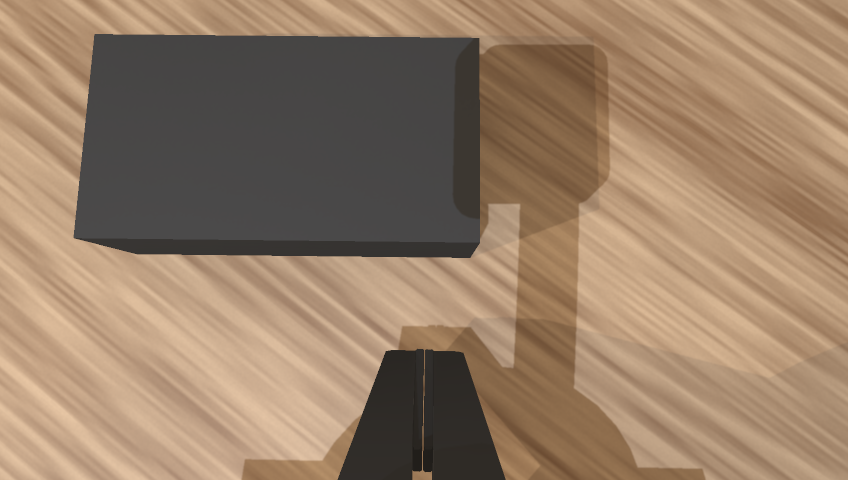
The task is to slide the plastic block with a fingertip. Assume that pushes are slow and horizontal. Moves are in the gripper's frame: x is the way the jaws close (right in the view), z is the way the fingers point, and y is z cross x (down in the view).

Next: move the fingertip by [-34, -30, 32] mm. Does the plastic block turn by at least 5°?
No.

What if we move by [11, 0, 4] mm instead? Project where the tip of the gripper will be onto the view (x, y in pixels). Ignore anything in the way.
[472, 349]

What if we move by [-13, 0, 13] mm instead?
[370, 318]

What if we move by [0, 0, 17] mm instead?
[425, 308]

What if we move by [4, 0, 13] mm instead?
[442, 318]

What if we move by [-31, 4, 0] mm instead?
[289, 368]
